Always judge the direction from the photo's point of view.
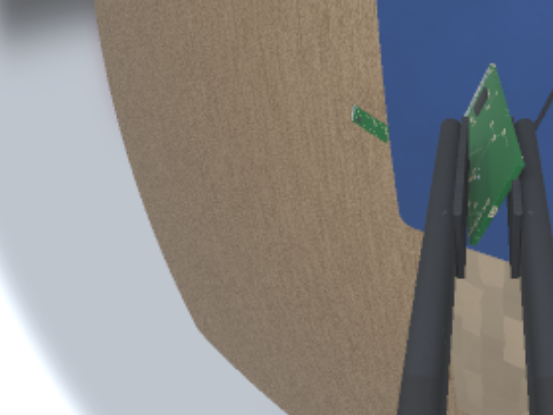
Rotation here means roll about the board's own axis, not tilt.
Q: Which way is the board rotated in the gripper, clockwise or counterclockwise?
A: Clockwise
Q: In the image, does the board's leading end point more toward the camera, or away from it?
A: Away
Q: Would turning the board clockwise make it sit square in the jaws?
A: No
